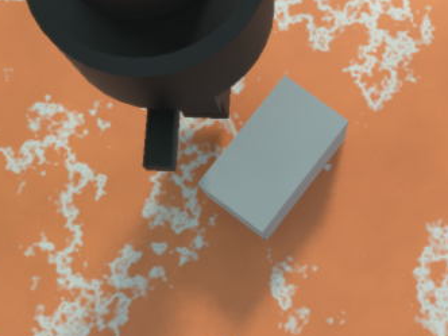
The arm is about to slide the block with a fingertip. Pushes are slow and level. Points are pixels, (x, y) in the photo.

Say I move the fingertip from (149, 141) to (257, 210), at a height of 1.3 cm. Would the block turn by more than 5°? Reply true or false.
true
